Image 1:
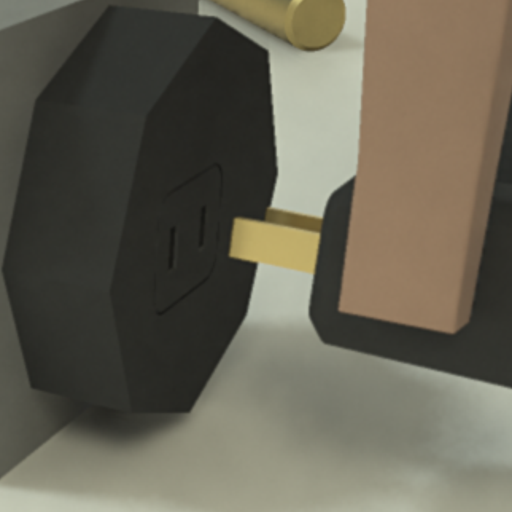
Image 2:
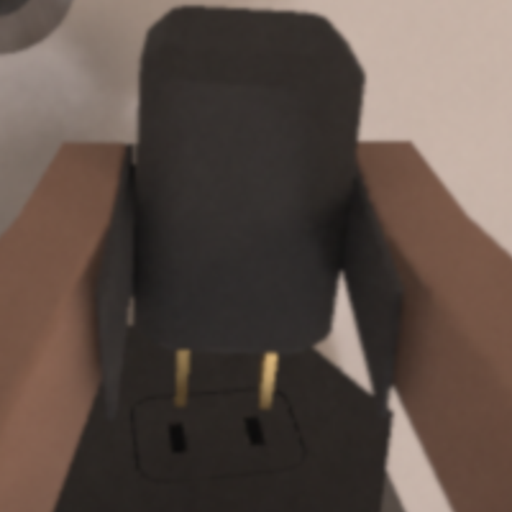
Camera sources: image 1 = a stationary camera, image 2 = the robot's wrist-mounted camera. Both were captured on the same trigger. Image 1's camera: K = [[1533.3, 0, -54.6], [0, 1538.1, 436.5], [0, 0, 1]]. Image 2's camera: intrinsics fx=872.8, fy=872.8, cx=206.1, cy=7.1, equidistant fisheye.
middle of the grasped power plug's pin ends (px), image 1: (248, 230)
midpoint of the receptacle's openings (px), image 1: (188, 238)
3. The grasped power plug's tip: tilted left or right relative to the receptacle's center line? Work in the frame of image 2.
left
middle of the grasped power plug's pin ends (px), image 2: (222, 396)
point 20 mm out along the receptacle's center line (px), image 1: (300, 258)
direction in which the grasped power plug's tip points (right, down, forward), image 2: [-0.06, 0.97, 0.24]
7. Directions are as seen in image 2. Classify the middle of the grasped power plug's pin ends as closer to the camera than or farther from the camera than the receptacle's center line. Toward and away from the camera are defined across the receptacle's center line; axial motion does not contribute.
closer
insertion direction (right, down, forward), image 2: [0.00, 0.97, 0.25]
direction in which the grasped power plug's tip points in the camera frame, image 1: [-0.81, -0.26, 0.52]
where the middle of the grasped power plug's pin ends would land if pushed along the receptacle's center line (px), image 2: (221, 446)
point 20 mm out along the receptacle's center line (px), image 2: (216, 337)
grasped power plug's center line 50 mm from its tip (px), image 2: (247, 93)
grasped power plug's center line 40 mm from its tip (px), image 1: (486, 279)
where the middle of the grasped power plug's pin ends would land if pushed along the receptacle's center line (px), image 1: (189, 220)
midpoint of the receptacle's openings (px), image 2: (216, 432)
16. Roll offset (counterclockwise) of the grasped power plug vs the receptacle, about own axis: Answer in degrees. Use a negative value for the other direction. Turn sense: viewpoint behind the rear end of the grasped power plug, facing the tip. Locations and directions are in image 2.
-8
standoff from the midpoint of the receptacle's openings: 11 mm
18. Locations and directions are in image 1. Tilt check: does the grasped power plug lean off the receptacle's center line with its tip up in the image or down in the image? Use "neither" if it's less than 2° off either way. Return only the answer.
neither
